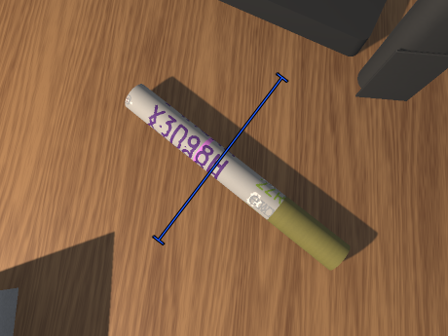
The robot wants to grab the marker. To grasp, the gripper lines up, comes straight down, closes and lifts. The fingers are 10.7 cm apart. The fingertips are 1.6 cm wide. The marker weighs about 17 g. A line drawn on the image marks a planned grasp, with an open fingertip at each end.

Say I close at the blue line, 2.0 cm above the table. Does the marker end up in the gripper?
No
